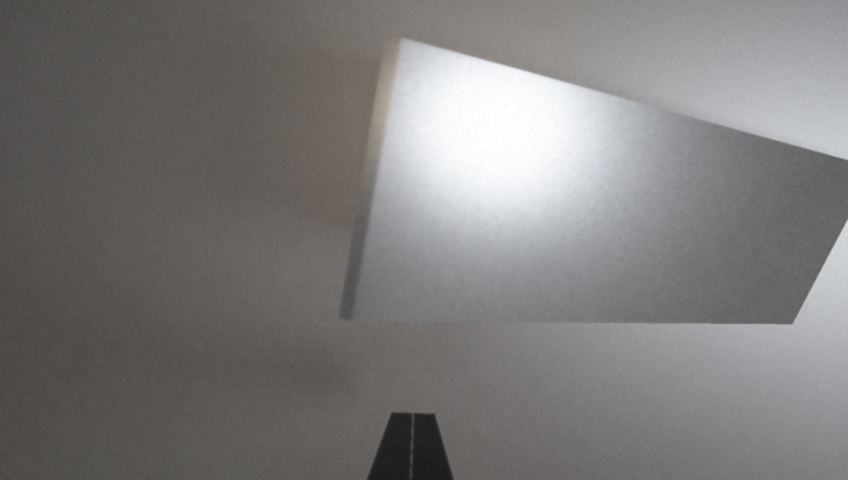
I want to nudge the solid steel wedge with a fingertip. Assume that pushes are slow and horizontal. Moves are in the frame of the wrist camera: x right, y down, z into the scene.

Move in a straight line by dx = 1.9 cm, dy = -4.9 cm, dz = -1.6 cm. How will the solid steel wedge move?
It slides, and turns clockwise by about 15° (seen from above).

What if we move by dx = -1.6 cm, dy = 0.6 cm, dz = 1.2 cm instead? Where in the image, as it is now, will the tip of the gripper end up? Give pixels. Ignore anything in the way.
[349, 436]
